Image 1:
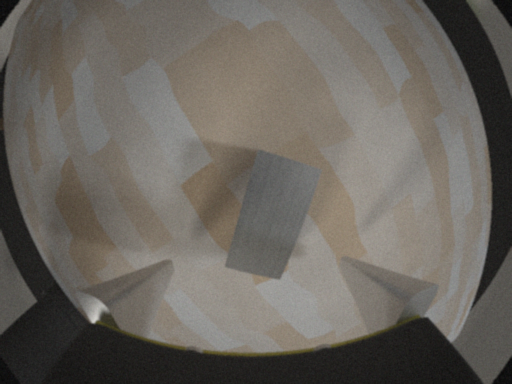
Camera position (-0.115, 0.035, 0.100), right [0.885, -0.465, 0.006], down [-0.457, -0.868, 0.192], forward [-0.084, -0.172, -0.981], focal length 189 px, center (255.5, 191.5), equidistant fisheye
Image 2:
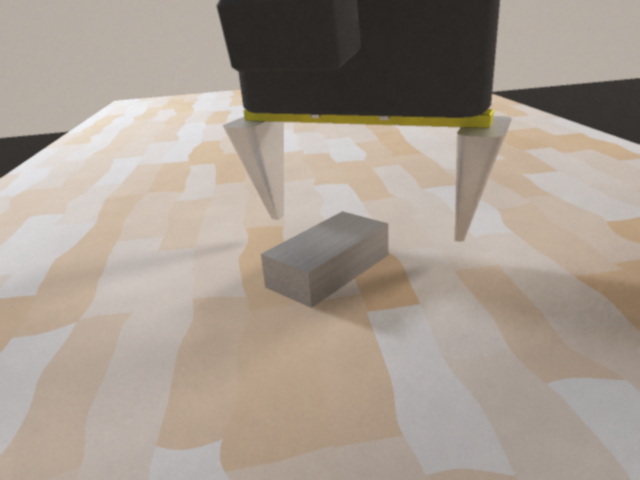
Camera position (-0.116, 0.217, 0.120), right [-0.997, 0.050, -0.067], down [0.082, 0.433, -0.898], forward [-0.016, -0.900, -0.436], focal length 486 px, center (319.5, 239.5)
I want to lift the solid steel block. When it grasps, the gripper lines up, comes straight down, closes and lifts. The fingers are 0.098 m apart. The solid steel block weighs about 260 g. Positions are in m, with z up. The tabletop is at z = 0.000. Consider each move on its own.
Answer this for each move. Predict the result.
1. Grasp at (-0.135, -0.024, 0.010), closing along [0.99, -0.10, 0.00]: It slips out as the fingers close.
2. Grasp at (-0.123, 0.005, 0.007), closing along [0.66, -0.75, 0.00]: It's held firmly, and lifts cleanly.
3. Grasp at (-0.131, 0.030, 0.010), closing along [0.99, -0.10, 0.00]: It slips out of the fingers as they lift.
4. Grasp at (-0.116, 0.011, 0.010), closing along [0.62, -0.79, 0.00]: It's held firmly, and lifts cleanly.
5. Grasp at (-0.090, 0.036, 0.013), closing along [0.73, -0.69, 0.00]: The fingers miss it, and close on air.
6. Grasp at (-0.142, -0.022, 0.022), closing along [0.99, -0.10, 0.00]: The fingers miss it, and close on air.
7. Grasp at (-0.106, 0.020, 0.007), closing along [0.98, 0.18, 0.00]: It slips out of the fingers as they lift.
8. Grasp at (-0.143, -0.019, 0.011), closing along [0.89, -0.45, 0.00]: It slips out of the fingers as they lift.
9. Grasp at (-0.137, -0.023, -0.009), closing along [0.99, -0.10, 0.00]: A finger hits the table on the way in.
